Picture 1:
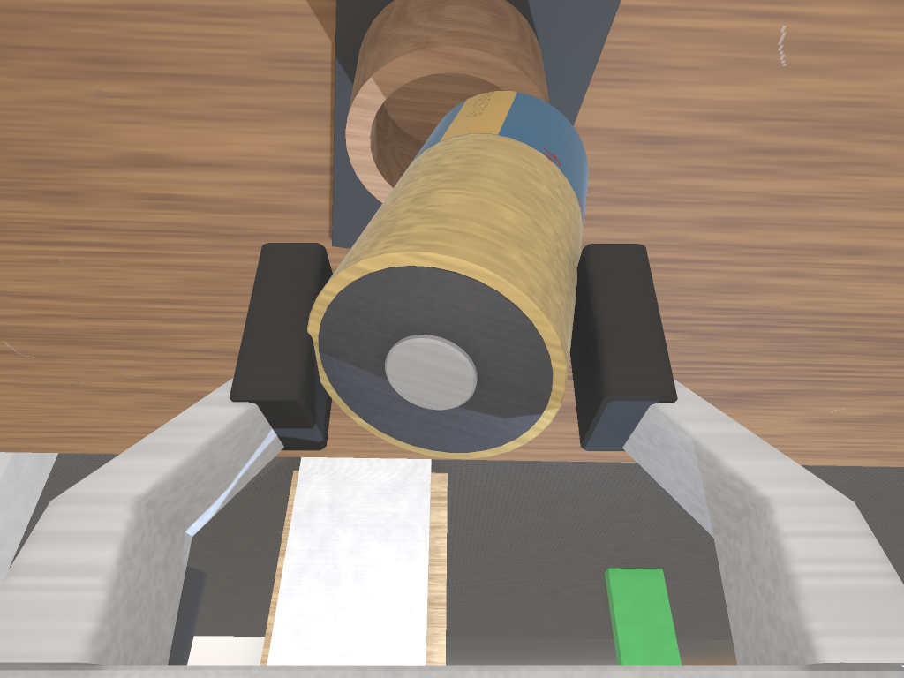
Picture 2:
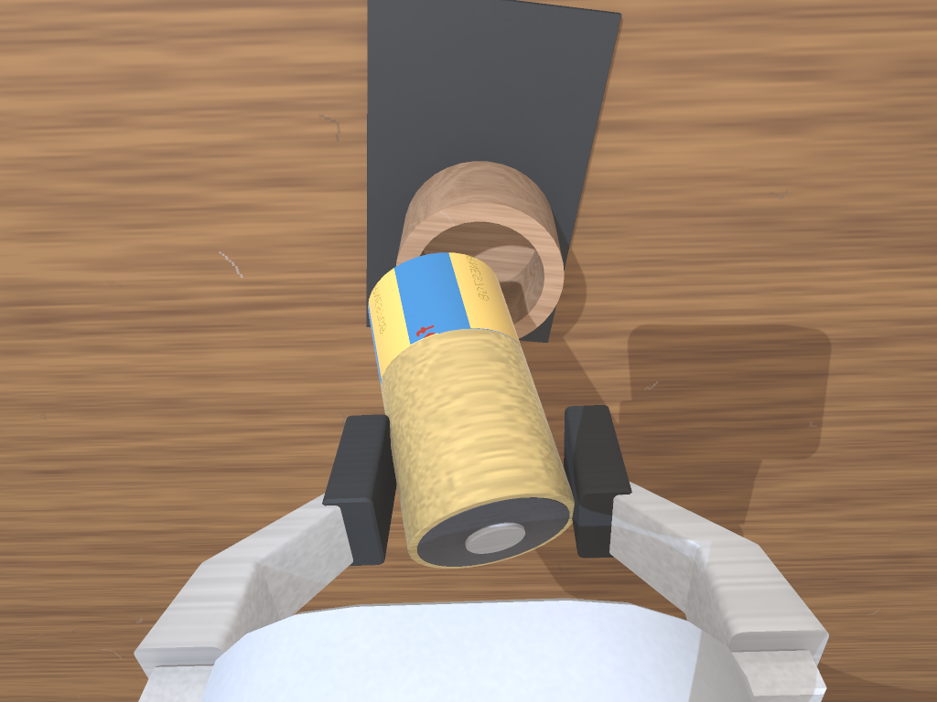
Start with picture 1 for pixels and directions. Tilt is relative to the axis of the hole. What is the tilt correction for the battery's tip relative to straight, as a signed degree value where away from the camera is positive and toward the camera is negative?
-16°
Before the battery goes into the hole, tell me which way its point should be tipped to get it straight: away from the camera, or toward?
Toward
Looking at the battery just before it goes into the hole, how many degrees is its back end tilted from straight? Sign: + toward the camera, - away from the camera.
+16°
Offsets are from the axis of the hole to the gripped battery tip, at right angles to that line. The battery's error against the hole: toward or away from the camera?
Away
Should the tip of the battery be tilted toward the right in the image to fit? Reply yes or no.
no
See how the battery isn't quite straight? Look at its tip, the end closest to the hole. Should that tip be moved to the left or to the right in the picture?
Left
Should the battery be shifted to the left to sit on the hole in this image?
Yes
